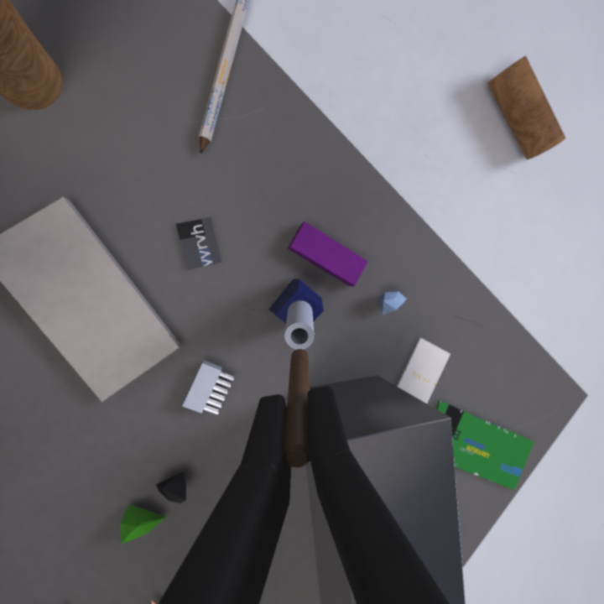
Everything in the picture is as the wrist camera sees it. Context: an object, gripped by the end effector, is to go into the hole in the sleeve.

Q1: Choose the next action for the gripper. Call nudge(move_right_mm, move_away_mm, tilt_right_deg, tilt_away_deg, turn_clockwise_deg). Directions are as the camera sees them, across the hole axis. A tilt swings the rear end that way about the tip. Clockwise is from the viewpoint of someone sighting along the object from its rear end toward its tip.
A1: nudge(-0.4, -0.4, 0, 1, 0)

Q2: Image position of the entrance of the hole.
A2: (299, 336)

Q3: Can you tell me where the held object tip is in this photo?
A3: (299, 355)

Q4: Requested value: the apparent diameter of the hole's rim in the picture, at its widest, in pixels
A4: 18

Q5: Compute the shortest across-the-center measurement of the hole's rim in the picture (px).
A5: 16

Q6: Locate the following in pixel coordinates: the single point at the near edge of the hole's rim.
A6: (299, 328)

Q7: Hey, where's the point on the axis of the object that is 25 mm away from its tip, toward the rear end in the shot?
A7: (299, 383)

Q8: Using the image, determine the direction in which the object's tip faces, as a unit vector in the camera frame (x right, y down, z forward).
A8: [0.01, -0.29, 0.96]

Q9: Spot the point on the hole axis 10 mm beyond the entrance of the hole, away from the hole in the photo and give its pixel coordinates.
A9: (299, 344)

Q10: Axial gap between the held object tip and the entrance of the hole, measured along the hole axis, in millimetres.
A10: 21.8 mm

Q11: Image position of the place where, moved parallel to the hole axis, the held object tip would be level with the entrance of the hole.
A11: (300, 337)
